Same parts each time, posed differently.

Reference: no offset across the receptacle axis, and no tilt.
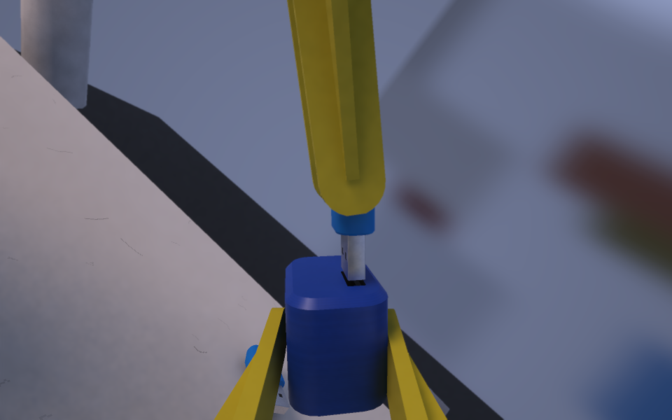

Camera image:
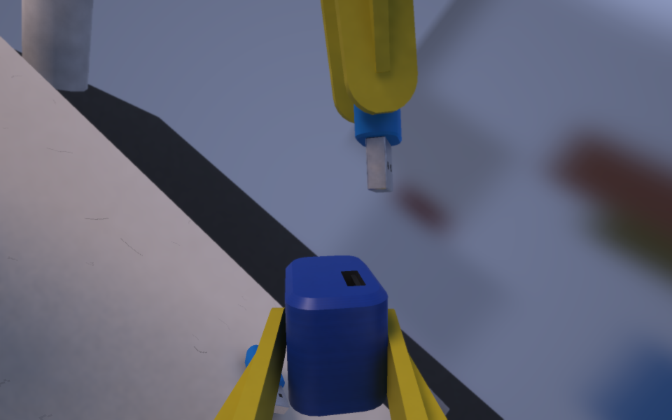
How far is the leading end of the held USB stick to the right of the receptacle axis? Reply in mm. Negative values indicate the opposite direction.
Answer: 7
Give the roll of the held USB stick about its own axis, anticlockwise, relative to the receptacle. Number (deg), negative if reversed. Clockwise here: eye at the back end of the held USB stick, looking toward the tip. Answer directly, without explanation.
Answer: -23
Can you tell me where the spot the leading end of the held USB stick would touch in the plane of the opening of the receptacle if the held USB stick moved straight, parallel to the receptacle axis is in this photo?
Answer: (380, 285)

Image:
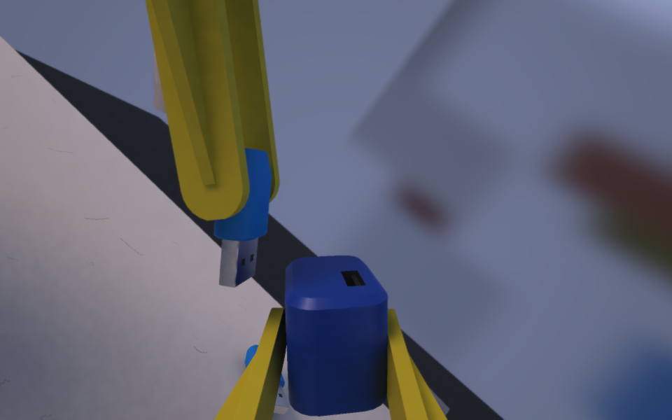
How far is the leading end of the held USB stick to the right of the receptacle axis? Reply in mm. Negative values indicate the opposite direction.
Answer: -30
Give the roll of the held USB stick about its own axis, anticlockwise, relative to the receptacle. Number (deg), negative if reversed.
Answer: -19
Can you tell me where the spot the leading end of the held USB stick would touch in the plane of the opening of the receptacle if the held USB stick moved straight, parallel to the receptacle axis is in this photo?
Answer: (238, 282)

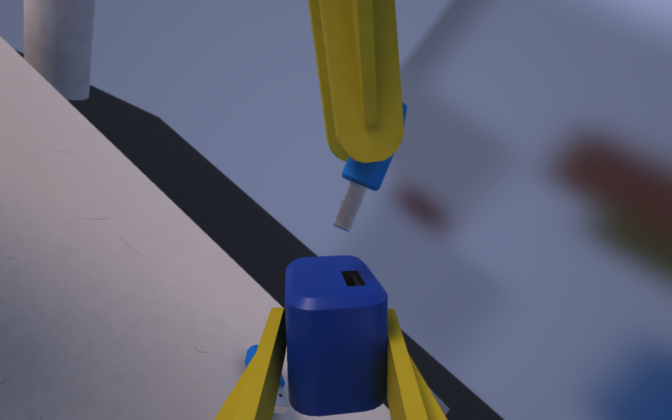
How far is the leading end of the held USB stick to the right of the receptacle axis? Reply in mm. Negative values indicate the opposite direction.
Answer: -3
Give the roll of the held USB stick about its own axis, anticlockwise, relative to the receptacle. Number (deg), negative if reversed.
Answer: -10
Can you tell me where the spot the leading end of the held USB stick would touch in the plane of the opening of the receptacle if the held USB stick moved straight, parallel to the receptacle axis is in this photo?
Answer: (342, 278)

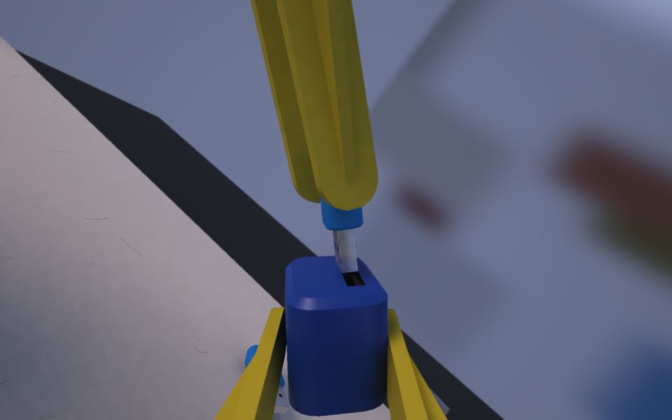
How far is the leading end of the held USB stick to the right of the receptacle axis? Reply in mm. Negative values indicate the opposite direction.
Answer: -2
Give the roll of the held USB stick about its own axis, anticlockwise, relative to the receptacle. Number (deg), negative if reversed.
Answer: 0
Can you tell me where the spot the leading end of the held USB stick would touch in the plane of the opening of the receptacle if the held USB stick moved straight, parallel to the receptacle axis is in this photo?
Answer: (346, 272)

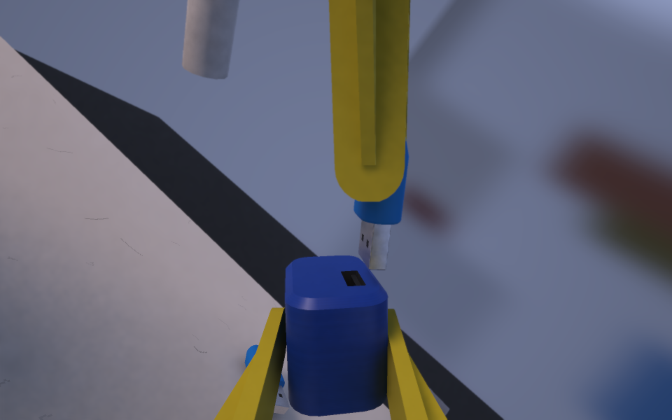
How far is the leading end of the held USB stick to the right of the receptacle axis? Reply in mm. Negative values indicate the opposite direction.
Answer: 5
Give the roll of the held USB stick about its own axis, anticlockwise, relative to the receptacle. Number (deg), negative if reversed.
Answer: 2
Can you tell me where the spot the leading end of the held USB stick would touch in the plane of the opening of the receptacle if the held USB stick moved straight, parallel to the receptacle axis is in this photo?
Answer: (371, 279)

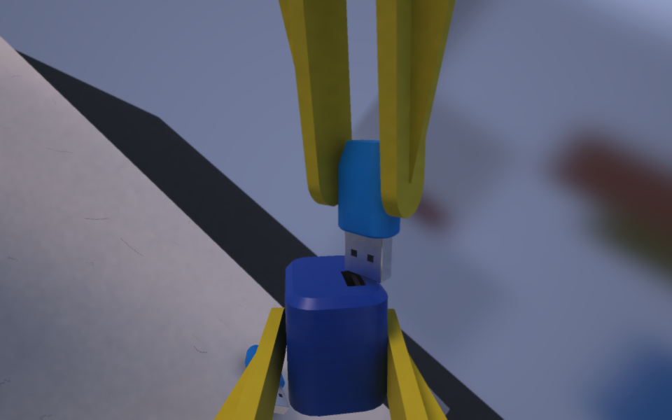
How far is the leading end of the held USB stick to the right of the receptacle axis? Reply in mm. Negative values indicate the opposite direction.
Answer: 4
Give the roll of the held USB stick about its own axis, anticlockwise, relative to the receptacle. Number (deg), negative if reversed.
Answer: 39
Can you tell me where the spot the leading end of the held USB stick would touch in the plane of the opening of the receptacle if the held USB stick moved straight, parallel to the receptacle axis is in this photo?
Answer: (367, 281)

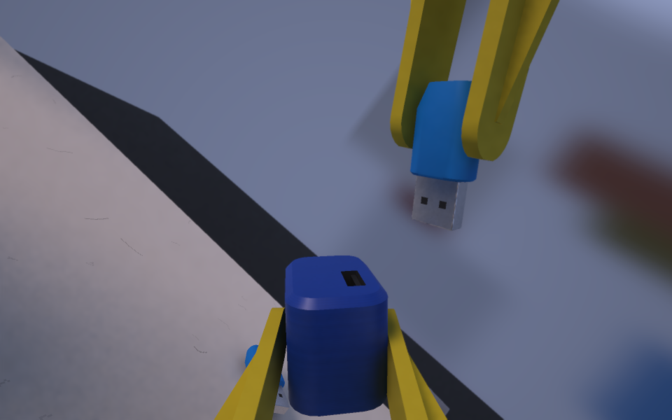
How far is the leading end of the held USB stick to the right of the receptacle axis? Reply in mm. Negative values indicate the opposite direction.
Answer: 21
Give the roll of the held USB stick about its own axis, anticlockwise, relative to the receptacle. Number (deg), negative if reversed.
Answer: 34
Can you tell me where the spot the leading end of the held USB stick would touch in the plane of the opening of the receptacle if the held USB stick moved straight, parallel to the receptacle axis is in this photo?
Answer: (434, 280)
